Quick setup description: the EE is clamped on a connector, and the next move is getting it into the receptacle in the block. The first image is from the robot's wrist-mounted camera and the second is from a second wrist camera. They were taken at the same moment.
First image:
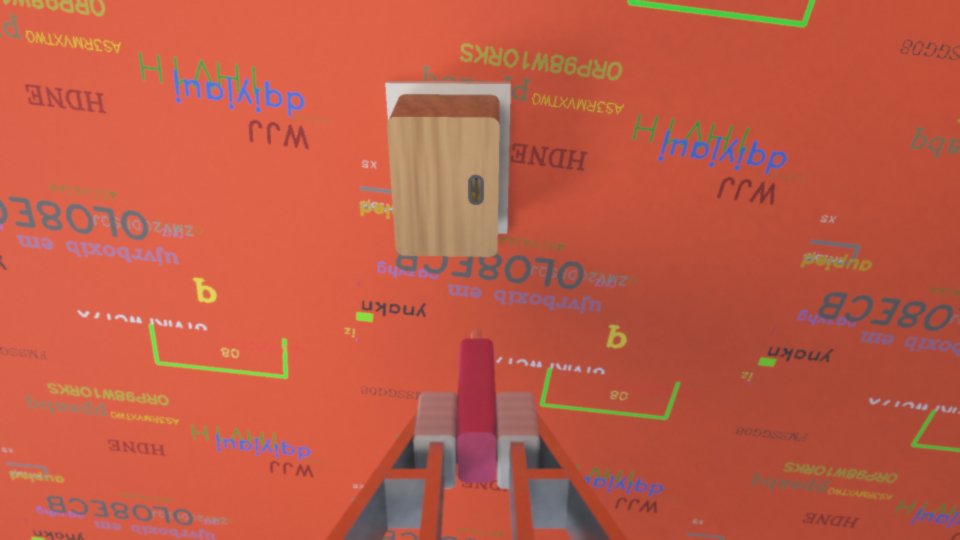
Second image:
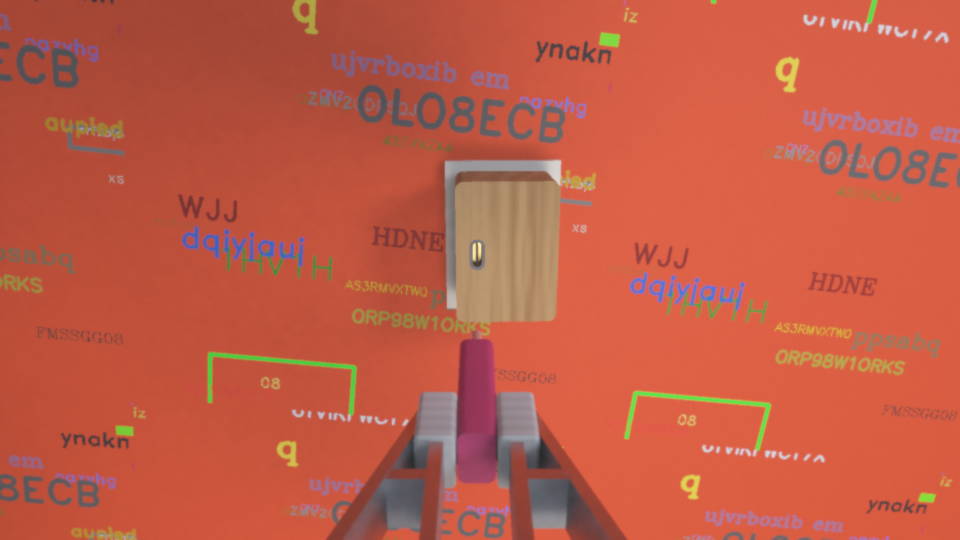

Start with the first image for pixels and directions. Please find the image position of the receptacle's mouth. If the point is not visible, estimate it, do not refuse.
(475, 190)
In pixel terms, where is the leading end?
(476, 344)
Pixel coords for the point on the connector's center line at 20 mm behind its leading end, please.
(476, 394)
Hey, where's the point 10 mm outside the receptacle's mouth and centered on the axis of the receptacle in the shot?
(474, 202)
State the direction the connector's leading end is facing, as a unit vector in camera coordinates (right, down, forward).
[0.00, -0.40, 0.92]
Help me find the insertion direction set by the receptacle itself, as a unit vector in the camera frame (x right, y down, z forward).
[0.03, -0.51, 0.86]
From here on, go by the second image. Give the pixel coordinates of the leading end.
(476, 345)
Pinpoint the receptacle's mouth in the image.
(477, 255)
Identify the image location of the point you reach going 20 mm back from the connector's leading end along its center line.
(476, 395)
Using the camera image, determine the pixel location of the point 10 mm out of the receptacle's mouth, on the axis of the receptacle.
(478, 262)
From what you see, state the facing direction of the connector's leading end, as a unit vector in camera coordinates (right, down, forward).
[0.00, -0.40, 0.92]
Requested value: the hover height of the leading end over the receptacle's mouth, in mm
84
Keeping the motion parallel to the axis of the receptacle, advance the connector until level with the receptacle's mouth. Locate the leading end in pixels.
(469, 251)
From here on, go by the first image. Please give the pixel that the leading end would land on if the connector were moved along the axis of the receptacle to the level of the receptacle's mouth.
(484, 193)
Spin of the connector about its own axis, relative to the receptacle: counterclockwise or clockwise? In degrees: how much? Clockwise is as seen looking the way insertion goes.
0 deg
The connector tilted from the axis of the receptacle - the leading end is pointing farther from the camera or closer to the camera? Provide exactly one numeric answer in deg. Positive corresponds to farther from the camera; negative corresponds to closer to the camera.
+7
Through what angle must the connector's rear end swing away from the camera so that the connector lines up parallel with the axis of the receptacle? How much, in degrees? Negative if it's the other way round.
+7
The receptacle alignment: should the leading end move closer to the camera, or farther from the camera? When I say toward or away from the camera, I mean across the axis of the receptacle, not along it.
Closer
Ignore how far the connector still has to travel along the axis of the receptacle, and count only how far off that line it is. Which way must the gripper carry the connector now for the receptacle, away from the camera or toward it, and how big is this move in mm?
Toward the camera, 1 mm.
